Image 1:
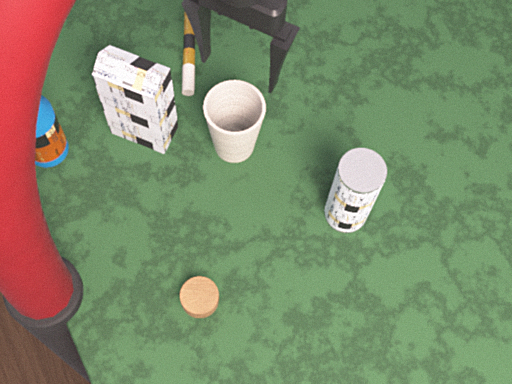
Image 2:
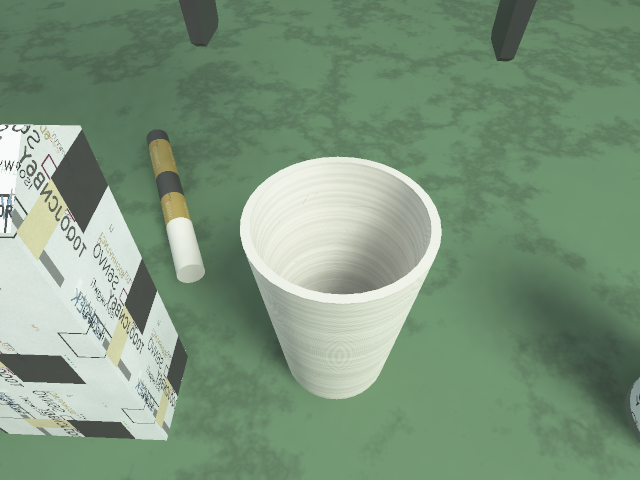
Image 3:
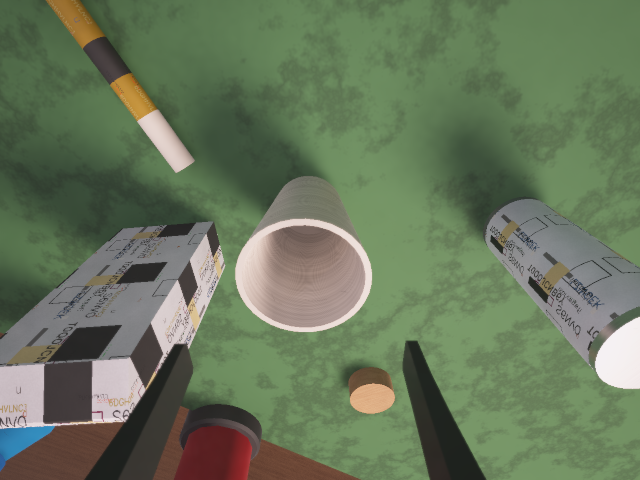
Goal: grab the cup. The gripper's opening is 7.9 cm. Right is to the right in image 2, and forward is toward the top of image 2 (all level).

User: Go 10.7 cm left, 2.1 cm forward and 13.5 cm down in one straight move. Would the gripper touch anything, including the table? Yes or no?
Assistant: Yes
